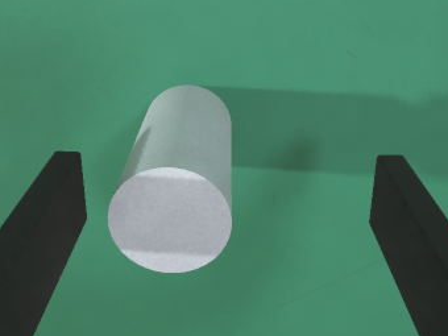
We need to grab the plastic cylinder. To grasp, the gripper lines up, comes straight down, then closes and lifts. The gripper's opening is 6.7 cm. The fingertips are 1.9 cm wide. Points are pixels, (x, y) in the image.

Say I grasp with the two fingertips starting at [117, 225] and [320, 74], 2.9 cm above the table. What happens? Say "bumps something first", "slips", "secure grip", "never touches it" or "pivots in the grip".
secure grip
